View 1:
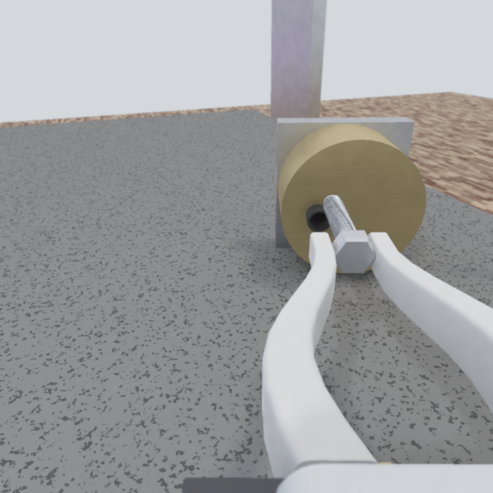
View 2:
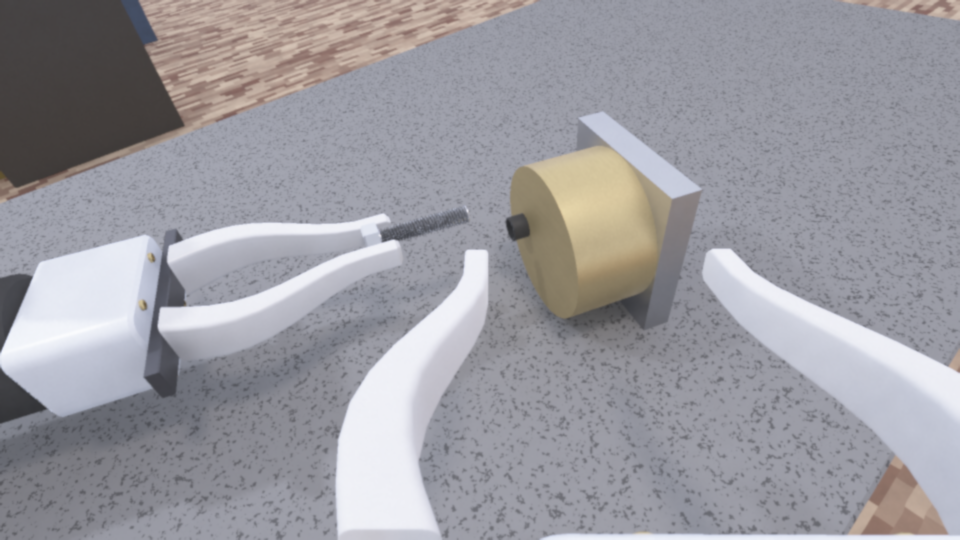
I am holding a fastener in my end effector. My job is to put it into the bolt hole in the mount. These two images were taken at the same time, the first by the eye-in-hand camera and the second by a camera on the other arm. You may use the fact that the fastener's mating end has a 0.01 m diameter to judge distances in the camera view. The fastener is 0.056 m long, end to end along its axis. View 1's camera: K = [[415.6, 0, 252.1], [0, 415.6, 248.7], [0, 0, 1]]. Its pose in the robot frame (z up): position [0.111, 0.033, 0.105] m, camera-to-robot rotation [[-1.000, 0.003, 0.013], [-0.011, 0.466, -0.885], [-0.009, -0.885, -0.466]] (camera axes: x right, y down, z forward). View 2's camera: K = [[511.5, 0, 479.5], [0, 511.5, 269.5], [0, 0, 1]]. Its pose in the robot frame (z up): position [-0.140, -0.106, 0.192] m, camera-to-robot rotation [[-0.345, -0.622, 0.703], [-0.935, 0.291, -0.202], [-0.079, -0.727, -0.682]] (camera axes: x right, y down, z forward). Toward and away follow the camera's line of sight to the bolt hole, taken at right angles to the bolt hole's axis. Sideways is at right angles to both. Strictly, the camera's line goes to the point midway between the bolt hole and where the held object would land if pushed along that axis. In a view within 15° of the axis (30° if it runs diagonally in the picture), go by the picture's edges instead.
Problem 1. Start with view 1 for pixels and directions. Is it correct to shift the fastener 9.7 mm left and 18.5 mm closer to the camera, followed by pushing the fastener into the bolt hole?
Not yet. That move goes the wrong way. Move the fastener 9.7 mm left and 18.5 mm farther from the camera. Then push it straight in.
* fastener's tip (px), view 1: (332, 203)
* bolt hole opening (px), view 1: (319, 221)
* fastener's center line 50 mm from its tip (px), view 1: (351, 250)
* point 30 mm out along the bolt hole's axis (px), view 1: (327, 244)
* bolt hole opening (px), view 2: (510, 229)
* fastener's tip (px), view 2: (467, 213)
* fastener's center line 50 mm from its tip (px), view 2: (376, 239)
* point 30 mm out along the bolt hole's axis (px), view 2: (460, 243)
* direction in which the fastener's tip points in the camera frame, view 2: [0.94, -0.29, 0.20]
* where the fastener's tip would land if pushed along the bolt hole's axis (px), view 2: (509, 201)
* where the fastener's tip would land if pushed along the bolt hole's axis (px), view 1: (325, 187)
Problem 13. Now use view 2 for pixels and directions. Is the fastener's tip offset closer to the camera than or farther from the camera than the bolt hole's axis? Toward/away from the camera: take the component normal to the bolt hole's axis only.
closer
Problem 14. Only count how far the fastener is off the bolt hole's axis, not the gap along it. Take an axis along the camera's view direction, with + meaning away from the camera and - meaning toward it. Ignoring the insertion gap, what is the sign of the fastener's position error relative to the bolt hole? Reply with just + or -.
-
